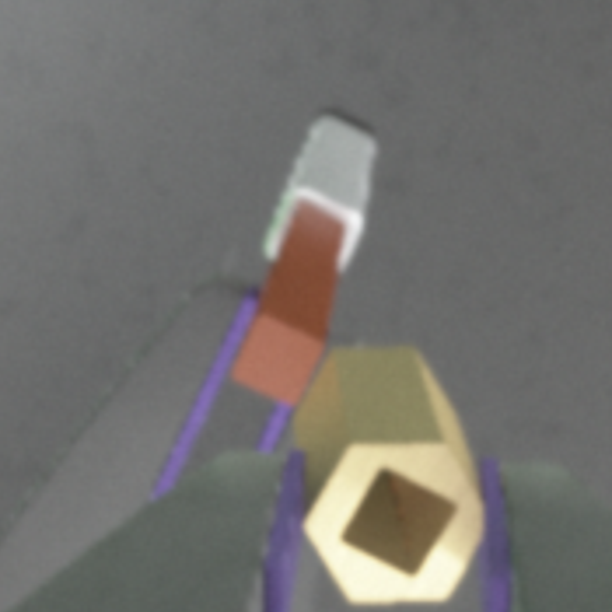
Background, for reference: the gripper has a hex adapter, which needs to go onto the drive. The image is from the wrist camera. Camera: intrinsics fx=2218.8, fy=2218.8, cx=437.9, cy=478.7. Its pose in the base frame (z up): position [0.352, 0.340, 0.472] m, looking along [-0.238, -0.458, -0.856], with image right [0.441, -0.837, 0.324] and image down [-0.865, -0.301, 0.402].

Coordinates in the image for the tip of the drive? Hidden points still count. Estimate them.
(277, 360)

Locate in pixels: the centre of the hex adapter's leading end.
(373, 414)

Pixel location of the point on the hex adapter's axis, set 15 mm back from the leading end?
(385, 468)

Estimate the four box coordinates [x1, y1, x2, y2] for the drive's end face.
[229, 313, 326, 407]

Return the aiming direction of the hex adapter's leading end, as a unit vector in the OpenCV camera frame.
[-0.09, -0.31, 0.95]

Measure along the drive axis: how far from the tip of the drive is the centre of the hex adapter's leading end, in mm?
Can't tell exactly when looking along the axis: roughly 0 to 13 mm. A look from the side would settle it.

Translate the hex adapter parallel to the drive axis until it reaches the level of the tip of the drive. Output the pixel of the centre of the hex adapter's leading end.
(375, 394)

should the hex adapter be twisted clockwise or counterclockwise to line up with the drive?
counterclockwise

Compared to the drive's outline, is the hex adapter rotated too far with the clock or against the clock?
with

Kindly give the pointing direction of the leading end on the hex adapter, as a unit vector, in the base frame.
[0.00, -0.26, -0.97]

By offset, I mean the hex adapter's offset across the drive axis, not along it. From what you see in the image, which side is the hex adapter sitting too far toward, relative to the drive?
The right

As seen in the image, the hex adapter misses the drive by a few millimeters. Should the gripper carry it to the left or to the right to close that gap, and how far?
To the left, 8.5 mm

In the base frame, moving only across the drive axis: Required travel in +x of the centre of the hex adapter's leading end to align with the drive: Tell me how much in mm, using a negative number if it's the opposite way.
-1.0

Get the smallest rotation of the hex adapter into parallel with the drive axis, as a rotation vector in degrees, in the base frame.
[-5, 0, 0]

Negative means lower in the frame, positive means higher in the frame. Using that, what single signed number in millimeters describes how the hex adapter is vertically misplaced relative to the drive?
-3.0 mm

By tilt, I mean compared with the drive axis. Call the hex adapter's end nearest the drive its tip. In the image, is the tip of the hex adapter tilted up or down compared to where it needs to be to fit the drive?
up

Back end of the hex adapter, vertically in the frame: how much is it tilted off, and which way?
3°, down

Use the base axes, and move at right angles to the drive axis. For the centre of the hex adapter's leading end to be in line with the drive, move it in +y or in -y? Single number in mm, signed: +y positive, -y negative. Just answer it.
8.4
